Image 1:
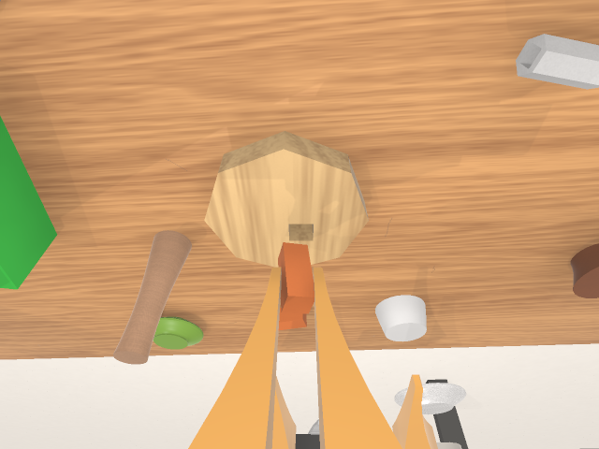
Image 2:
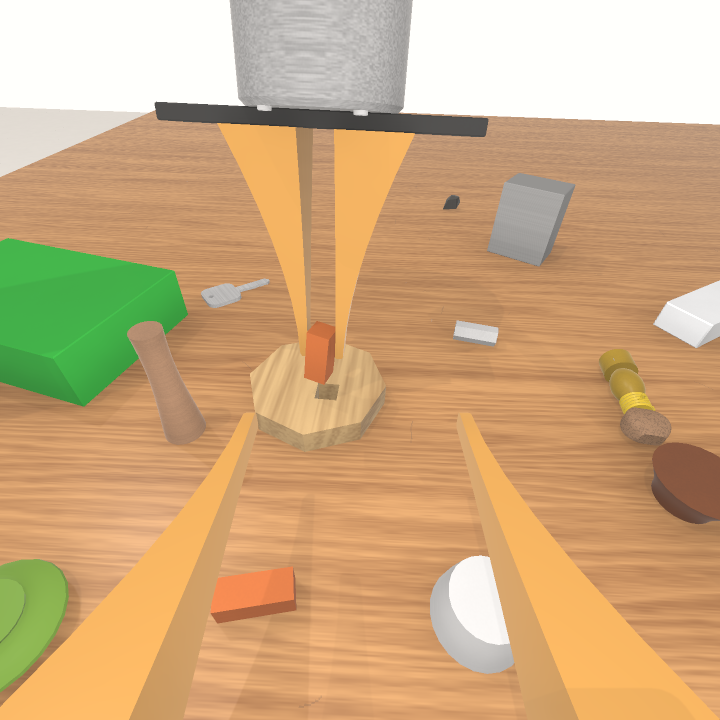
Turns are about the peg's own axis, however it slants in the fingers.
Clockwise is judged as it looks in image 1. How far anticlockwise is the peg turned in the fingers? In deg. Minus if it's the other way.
-14.5

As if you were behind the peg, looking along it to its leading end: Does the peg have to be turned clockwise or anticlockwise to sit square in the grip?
Anticlockwise

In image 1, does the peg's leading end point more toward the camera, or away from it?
Away

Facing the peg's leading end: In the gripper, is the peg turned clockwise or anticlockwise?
Anticlockwise
